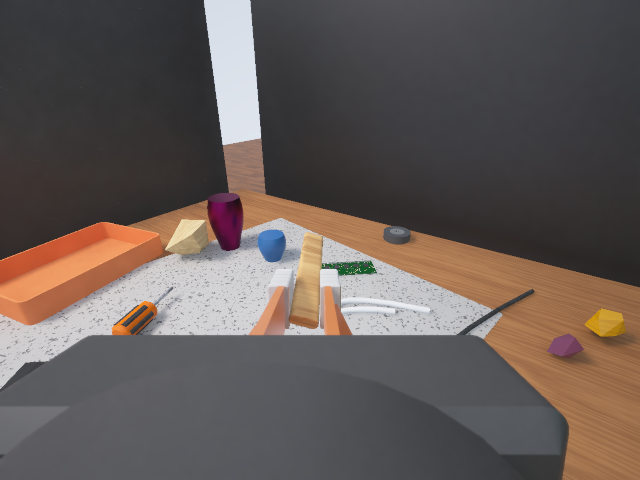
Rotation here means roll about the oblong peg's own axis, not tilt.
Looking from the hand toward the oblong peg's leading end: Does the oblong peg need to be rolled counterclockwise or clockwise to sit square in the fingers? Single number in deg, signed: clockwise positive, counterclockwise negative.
-17
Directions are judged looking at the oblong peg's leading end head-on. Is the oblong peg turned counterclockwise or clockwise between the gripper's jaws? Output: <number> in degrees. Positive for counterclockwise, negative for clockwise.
17
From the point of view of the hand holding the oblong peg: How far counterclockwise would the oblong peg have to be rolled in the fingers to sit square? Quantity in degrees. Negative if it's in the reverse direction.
17
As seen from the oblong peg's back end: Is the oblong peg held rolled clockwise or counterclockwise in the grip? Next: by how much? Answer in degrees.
17° clockwise
